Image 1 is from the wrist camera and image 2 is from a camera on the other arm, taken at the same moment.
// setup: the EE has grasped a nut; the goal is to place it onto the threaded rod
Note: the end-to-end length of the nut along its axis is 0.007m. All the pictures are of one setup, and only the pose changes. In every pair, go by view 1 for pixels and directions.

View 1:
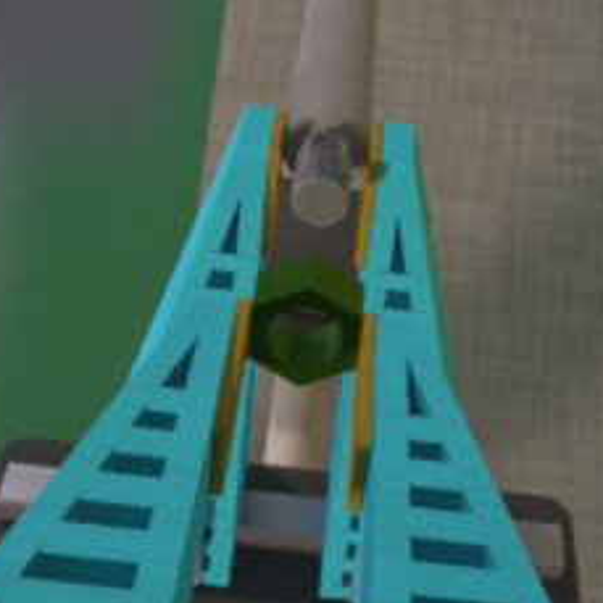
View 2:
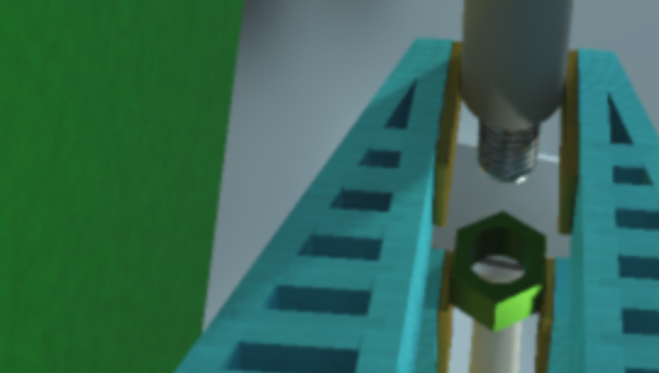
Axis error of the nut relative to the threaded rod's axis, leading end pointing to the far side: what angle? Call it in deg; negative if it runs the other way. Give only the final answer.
0

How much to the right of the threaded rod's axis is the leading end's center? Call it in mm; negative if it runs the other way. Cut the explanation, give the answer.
0.0

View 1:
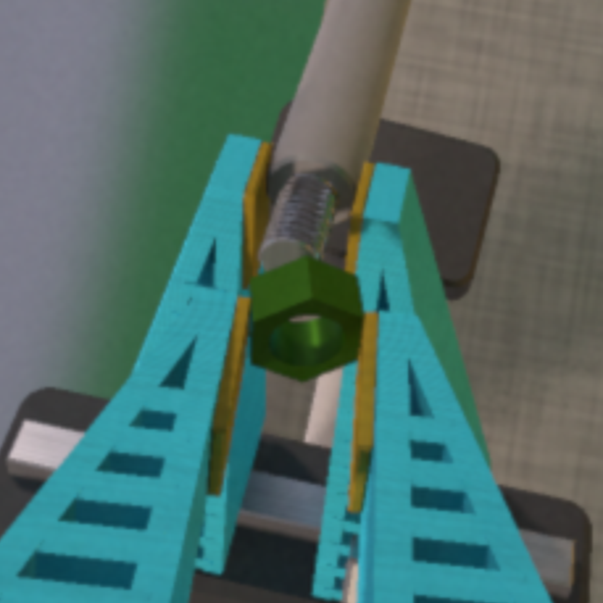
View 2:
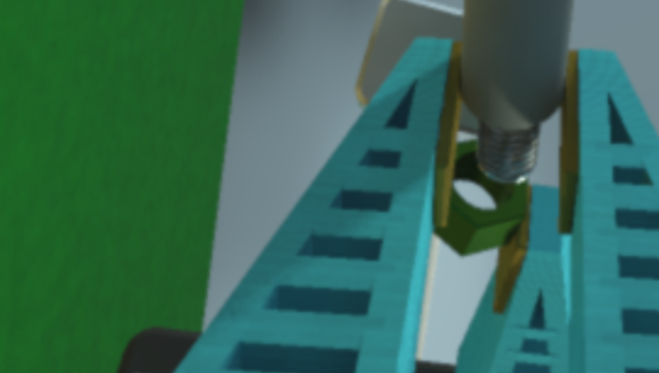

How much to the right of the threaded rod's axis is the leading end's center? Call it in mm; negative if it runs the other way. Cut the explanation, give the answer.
+2.8

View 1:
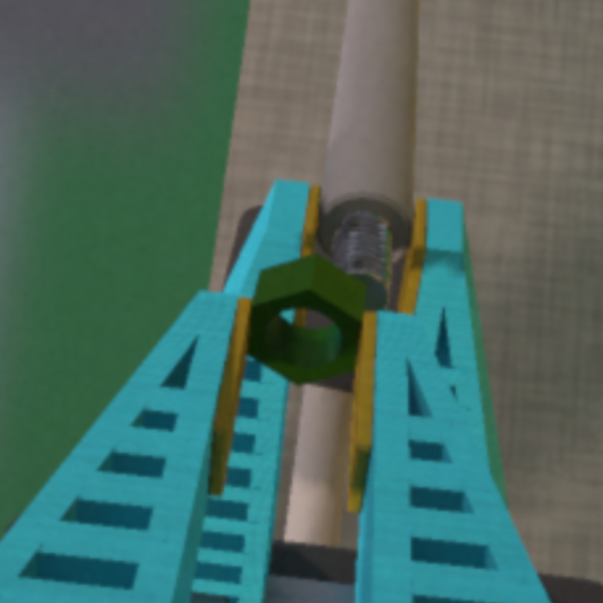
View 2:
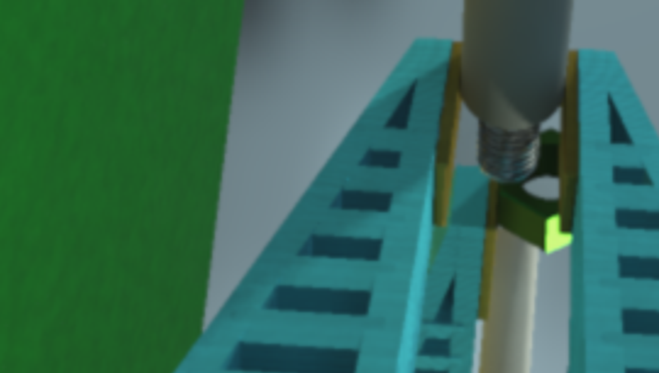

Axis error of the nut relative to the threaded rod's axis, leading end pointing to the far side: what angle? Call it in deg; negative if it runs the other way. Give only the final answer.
-1

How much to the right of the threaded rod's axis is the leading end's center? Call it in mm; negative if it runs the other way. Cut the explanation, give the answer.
-5.7
